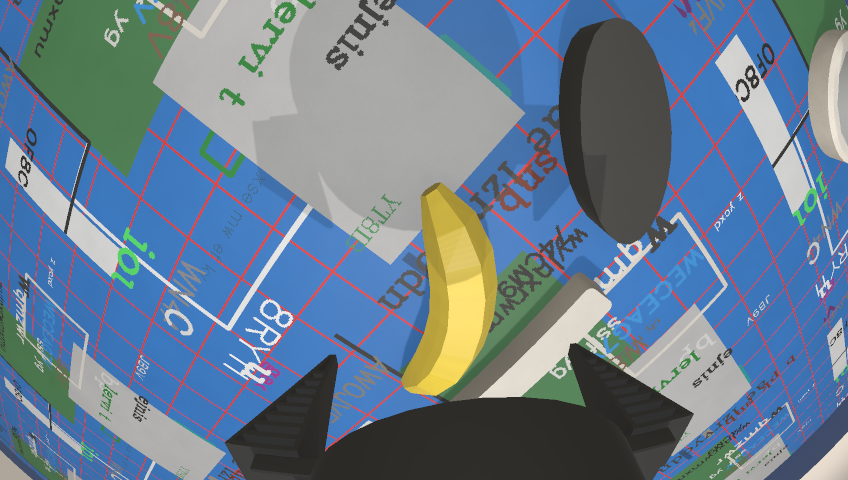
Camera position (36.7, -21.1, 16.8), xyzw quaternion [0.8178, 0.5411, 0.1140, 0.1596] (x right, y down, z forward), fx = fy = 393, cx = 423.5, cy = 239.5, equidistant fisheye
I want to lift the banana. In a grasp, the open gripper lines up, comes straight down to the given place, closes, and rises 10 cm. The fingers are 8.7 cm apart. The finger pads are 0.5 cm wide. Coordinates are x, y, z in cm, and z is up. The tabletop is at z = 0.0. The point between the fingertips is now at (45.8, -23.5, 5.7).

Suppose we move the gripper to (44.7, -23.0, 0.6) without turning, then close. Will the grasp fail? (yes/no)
no

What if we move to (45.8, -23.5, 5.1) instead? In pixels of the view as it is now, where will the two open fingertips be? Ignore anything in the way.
(339, 350) and (564, 340)

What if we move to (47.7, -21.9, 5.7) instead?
(400, 384) and (613, 366)
